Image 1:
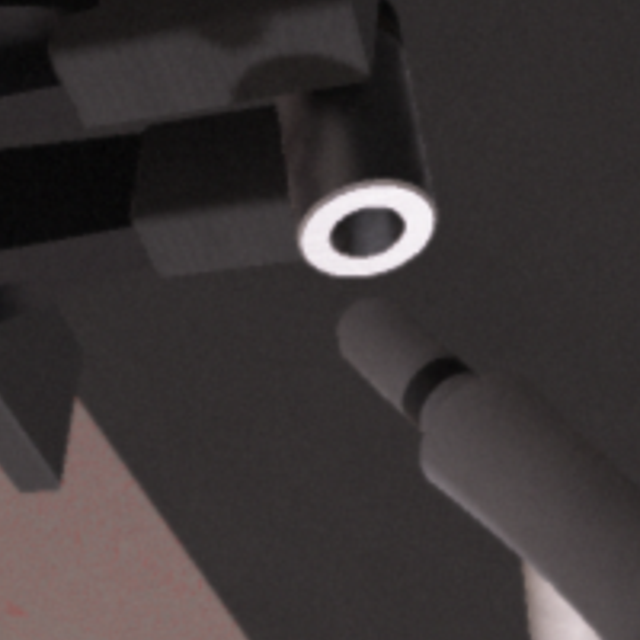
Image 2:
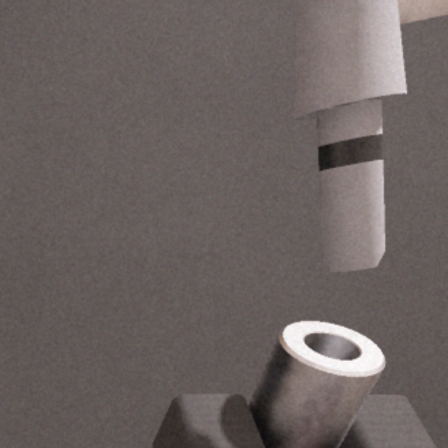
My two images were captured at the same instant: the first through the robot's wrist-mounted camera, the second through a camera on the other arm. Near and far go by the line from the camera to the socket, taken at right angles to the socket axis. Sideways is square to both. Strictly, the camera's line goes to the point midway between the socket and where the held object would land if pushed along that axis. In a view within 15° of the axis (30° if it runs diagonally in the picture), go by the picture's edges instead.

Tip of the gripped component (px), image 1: x=360, y=322
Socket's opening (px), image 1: x=367, y=233
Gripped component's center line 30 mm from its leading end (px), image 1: x=592, y=535
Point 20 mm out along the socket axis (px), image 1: x=402, y=433
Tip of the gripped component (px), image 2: x=353, y=268
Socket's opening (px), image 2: x=332, y=345
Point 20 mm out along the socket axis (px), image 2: x=413, y=179
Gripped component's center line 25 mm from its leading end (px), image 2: x=345, y=18
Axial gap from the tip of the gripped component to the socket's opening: 10.7 mm
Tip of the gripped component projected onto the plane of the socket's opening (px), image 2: x=314, y=351
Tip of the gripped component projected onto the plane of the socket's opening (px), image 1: x=343, y=216

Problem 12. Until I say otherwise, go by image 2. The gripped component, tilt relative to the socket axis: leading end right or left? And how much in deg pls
Right, 25°

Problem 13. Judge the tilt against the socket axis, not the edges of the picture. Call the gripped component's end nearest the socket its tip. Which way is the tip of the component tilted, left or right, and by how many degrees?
Right, 25 degrees

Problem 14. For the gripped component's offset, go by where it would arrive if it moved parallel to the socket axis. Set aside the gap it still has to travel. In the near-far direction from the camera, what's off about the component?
It's too near the camera.

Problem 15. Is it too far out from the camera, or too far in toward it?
Too far in toward the camera, 2.8 mm.

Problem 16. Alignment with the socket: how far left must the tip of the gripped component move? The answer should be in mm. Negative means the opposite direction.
-1.4

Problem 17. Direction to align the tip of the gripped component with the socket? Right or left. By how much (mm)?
Right, 1.4 mm

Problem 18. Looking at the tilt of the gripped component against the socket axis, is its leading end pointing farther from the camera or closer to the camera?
Closer
